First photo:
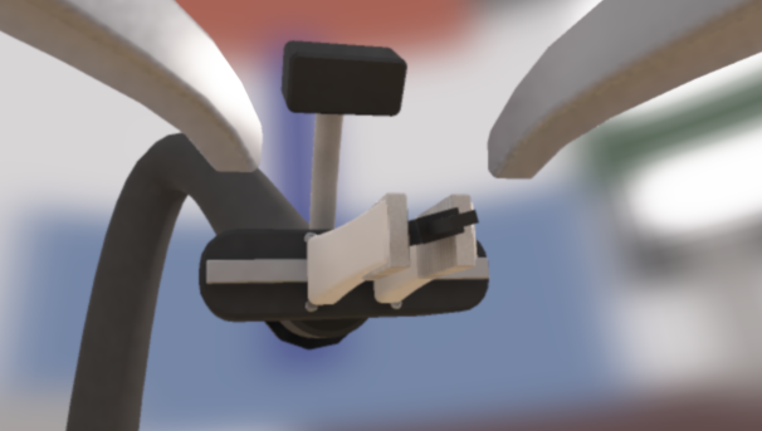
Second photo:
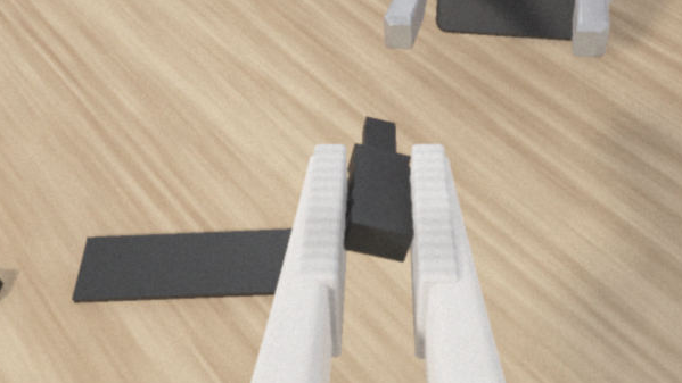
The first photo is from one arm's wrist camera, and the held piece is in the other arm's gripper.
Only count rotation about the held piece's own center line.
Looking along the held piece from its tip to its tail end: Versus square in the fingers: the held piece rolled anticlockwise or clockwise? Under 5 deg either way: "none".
anticlockwise
